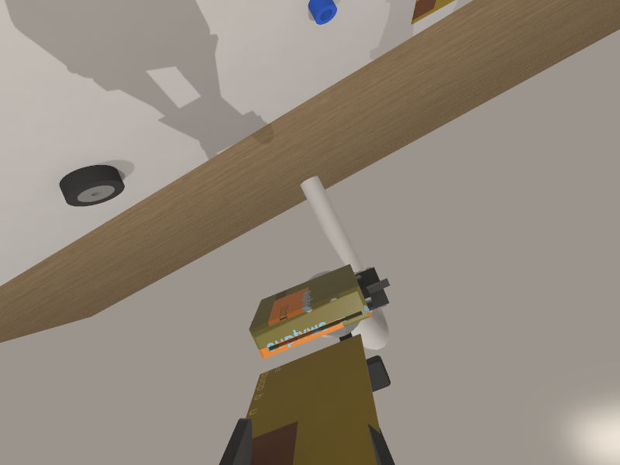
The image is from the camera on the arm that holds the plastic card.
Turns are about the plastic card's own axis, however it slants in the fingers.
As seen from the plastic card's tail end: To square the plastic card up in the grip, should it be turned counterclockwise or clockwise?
clockwise
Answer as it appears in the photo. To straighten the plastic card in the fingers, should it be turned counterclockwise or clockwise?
clockwise
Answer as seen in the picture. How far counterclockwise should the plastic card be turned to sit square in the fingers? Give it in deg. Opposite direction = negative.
-25
